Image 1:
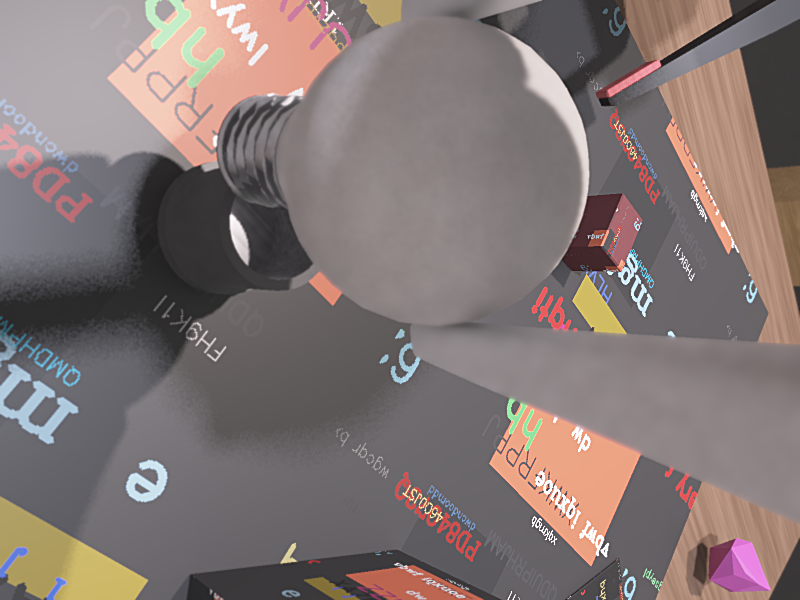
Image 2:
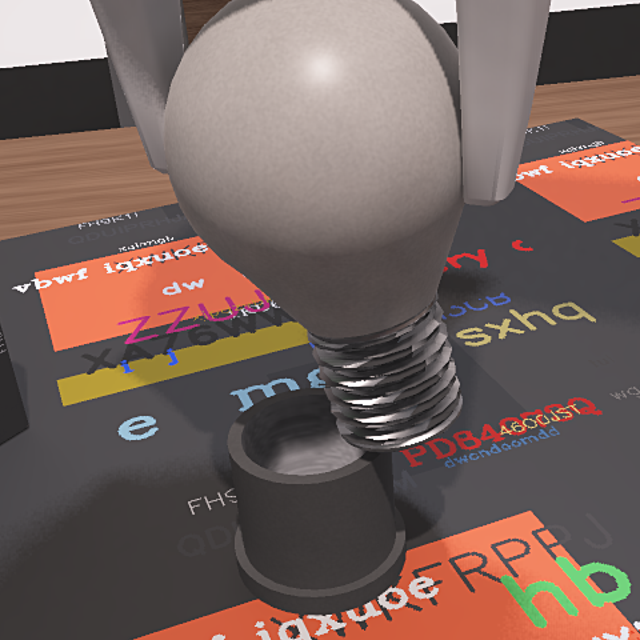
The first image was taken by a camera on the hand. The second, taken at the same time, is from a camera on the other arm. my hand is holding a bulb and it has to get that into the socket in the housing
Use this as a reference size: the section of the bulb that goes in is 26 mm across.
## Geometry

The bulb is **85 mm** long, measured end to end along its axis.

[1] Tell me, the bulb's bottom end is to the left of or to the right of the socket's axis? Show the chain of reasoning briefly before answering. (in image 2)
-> Leading end at [401, 416], socket at [308, 432]
Gap along the axis ≈ 3.8 mm
Pushed straight in, it lands at [401, 432]
Its miss has a component of 93.2 px to the right
Scale that way ≈ 4.98 px/mm
Offset = 93.2 / 4.98 = 18.7 mm
Final answer: Right
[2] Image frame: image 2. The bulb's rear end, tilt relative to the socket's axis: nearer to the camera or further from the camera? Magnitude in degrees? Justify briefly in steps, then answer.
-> If it were straight, the bulb would be seen about 55° from end-on
It's seen about 58° from end-on
Its rear end leans 58 - 55 = 3° further from the camera, so its leading end points nearer to the camera
Final answer: 3° further
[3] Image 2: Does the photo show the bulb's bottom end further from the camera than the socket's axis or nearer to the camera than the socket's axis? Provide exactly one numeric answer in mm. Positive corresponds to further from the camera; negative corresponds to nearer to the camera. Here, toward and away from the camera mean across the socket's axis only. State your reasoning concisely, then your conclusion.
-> Image 2: leading end at [401, 416], socket at [308, 432]
Image 1: leading end at [262, 149], socket at [280, 224]
Let g be the gap along the axis, d the offset away from image 2's camera, and s the offset to the right in image 2
s ≈ 18.7 mm
In image 2 it looks 1.1 mm out along the axis: 0.81 g + 0.58 d - 0.03 s = 1.1
In image 1 it looks -2.8 mm out along the axis: 0.52 g - 0.78 d - 0.35 s = -2.8
Solving: g = 3.7 mm, d = -2.3 mm
Final answer: -2.3
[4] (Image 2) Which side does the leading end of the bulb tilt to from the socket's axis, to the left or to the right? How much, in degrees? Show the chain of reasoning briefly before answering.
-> Leading end at [401, 416]
50 mm back along its center line: [334, 182]
If it were straight, that would be at [389, 177]
The difference has a component of 54.7 px to the left
At about 5.77 px/mm, that's 54.7 / 5.77 = 9.5 mm
Its rear end leans asin(9.5 / 50) = 11° that way, so its leading end points to the right
Final answer: 11° right
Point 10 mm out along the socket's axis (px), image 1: [302, 223]
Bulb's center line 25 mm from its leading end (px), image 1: [325, 159]
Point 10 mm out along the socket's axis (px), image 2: [303, 391]
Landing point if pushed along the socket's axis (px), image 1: [254, 151]
